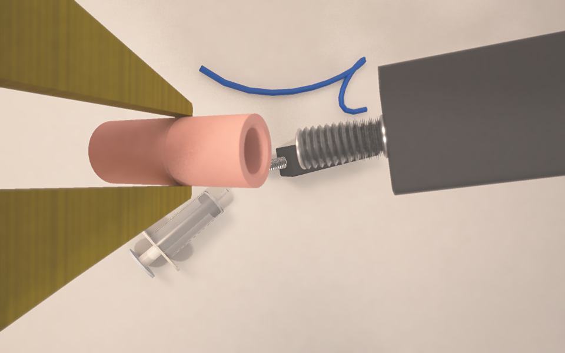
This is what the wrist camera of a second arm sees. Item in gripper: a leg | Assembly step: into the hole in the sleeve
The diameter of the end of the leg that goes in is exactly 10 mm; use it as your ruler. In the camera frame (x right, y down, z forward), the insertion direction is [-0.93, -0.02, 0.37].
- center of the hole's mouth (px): (256, 151)
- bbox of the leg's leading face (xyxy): [294, 128, 305, 169]
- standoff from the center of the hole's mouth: 11.5 mm
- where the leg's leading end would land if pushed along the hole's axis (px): (256, 149)
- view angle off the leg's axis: 78 degrees
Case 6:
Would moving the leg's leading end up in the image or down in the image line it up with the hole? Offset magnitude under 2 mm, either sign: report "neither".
neither
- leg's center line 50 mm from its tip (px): (547, 111)
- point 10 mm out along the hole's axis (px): (295, 150)
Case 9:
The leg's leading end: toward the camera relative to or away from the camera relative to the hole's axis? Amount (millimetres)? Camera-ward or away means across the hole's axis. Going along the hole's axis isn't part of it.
toward, 0.4 mm
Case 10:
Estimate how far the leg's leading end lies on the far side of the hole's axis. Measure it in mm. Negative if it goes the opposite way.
-0.4
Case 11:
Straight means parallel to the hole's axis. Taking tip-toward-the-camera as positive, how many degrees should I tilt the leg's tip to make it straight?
-6 degrees
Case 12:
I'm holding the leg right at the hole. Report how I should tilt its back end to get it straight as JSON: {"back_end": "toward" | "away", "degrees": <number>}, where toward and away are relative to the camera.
{"back_end": "toward", "degrees": 6}
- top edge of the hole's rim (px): (256, 127)
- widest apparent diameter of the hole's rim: 47 px
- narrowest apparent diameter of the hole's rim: 21 px
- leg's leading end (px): (300, 149)
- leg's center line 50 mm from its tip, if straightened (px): (560, 146)
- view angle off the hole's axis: 64 degrees
